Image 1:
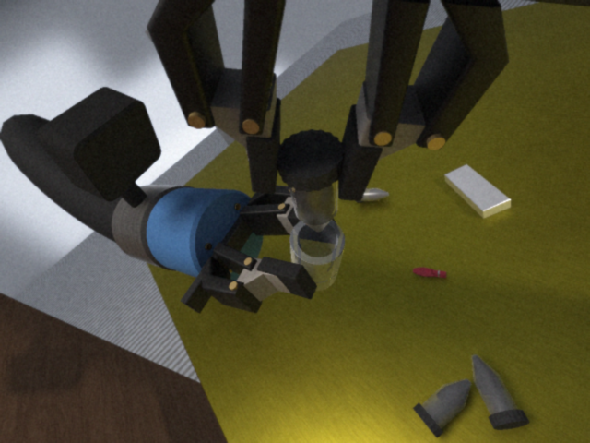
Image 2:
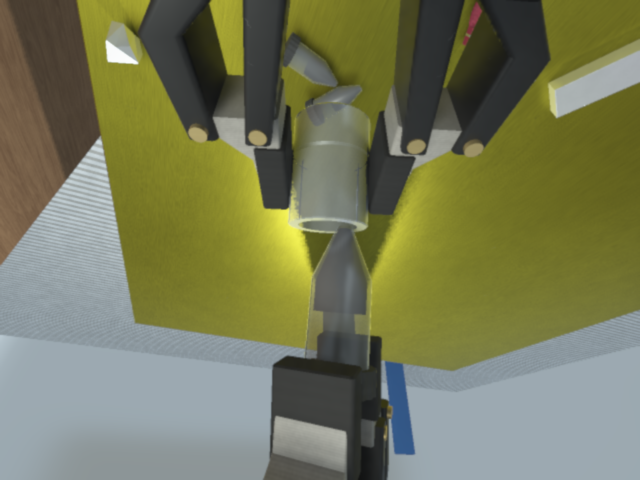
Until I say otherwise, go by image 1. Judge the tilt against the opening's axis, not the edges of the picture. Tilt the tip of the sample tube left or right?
Left

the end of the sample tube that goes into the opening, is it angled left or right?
right

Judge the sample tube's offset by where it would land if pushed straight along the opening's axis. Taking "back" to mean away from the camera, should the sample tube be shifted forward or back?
forward

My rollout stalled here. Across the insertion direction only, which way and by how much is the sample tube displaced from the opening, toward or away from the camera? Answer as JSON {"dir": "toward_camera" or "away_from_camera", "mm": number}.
{"dir": "away_from_camera", "mm": 6.3}
